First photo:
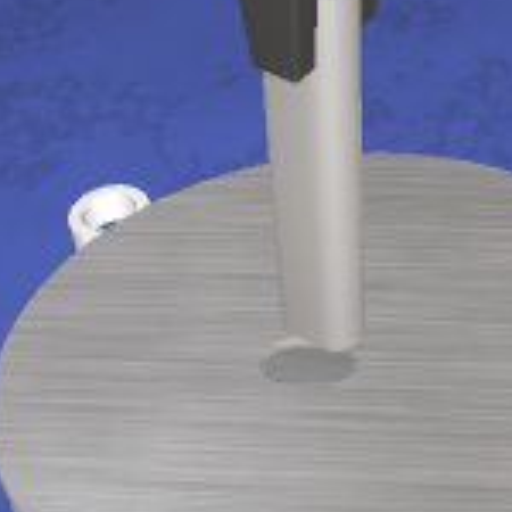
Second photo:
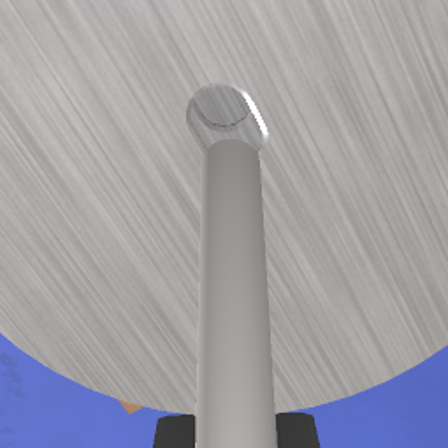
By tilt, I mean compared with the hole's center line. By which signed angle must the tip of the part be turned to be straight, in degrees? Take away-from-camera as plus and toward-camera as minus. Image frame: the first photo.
-8°
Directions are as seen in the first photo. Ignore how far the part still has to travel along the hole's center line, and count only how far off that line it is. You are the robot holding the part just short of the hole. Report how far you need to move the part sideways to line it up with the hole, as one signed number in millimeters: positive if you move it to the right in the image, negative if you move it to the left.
-3.8 mm
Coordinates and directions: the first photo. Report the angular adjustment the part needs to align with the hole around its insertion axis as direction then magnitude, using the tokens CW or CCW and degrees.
CCW 27
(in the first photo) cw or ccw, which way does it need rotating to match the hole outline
ccw
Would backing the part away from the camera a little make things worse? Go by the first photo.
No
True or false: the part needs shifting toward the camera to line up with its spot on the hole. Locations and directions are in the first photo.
False
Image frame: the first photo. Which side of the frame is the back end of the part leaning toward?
Right
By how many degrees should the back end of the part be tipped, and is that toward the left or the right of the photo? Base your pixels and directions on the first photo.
2°, toward the left.
